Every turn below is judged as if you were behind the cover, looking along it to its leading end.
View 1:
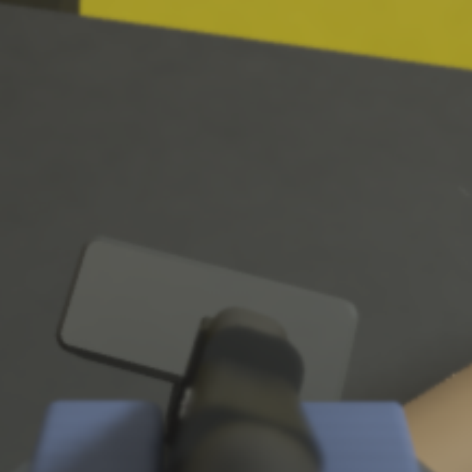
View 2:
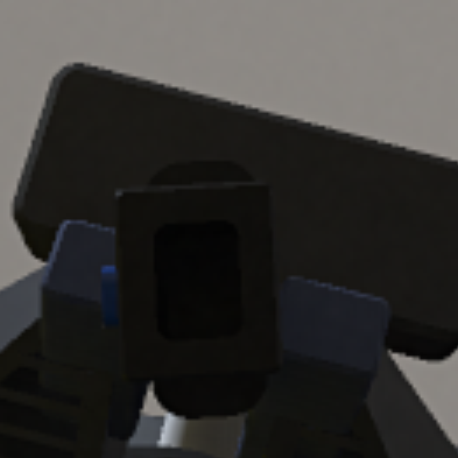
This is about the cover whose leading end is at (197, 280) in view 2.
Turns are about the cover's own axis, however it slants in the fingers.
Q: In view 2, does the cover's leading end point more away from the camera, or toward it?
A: toward
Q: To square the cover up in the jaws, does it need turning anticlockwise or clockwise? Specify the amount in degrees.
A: 18° anticlockwise
